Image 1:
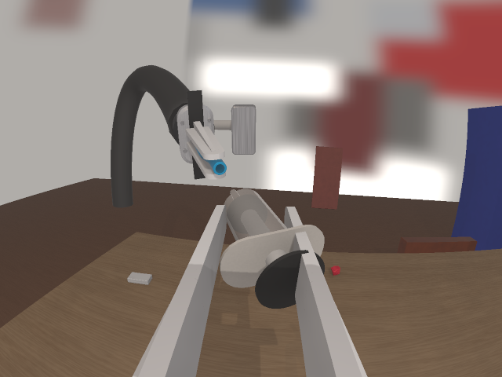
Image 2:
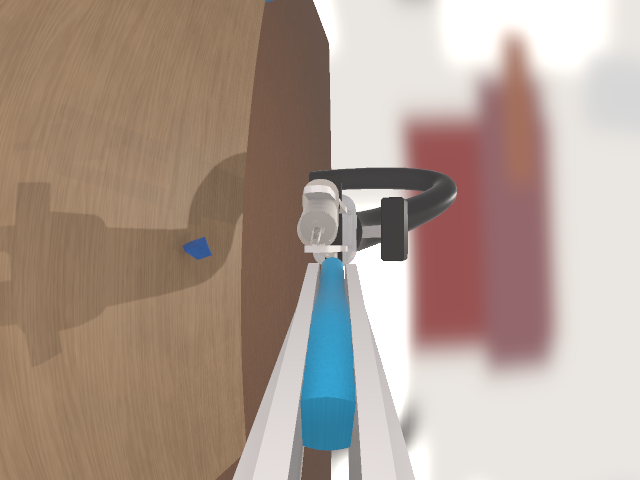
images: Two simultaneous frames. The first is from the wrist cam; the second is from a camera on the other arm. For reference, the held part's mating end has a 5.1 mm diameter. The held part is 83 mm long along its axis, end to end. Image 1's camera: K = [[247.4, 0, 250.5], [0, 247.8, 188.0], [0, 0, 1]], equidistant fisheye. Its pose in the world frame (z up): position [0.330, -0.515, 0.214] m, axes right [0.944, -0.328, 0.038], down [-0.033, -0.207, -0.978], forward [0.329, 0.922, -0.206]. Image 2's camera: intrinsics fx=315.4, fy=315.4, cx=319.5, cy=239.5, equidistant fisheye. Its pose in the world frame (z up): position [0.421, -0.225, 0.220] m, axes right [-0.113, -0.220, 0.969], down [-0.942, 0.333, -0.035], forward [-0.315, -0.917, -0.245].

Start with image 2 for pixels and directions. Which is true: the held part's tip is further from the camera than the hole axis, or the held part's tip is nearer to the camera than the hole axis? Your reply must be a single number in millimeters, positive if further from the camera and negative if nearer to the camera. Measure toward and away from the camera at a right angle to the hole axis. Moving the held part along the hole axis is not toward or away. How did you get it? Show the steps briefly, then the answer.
Image 2: tip at (314, 242), hole at (332, 267)
Image 1: tip at (233, 192), hole at (220, 168)
Let g be the gap along the axis, d the offset away from image 2's camera, and s the offset to the right in image 2
s ≈ -9.3 mm
In image 2 it looks 11.9 mm out along the axis: 0.4 g - 0.91 d - 0.08 s = 11.9
In image 1 it looks -1.3 mm across the axis (right is positive): -0.92 d + 0.39 s = -1.3
Solving: g = 22.1 mm, d = -2.5 mm
So: -2.5
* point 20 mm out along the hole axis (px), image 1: (226, 178)
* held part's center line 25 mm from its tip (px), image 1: (244, 210)
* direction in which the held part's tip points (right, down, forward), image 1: [-0.31, -0.38, 0.87]
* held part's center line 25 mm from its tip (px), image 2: (317, 228)
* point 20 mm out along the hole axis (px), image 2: (332, 251)
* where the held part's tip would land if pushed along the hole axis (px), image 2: (311, 259)
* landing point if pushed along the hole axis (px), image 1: (225, 180)
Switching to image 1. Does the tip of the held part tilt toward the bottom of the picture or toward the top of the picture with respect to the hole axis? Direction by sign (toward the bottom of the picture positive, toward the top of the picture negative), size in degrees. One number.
0
